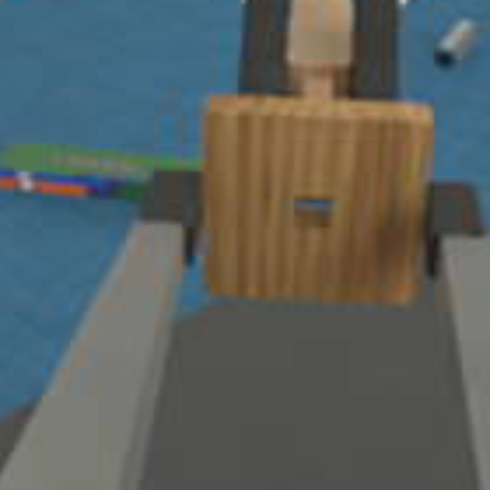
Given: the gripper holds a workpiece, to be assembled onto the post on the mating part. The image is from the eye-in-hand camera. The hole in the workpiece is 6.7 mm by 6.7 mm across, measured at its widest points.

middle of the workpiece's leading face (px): (313, 192)
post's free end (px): (313, 188)
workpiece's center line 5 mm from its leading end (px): (312, 207)
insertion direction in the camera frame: [0.04, -0.48, 0.88]
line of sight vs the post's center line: 33.3°
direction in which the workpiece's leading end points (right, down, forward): [0.05, -0.48, 0.88]
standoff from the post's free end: 1 mm
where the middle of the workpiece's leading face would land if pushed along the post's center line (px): (313, 188)
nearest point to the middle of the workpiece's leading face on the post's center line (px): (313, 192)

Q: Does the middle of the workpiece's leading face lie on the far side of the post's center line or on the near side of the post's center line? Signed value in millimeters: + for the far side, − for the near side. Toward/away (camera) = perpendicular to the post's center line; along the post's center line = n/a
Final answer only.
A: 0

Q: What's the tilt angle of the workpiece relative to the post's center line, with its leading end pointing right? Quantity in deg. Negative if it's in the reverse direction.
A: 0.2

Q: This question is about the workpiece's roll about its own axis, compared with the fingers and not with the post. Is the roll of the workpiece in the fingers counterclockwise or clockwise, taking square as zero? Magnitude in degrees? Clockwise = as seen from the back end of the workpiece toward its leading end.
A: 0.0°

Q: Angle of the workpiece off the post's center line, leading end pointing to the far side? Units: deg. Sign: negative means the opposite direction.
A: 0.0
